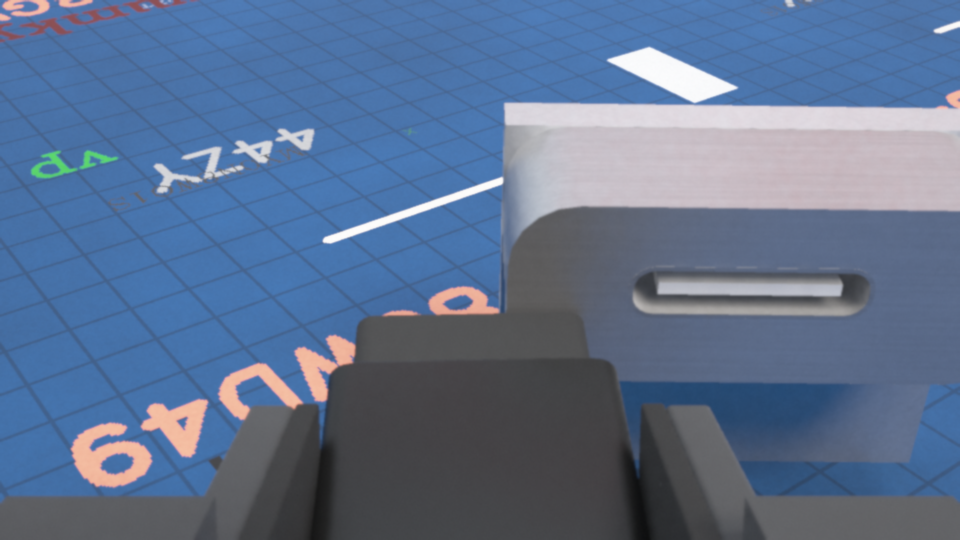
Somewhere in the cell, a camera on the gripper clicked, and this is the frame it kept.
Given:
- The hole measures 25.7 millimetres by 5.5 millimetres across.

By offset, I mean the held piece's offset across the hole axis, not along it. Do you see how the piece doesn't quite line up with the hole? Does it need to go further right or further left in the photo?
It needs to go further right.
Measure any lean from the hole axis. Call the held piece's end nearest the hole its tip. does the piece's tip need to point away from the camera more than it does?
yes
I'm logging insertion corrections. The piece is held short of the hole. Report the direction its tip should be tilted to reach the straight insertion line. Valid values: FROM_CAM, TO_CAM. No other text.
FROM_CAM
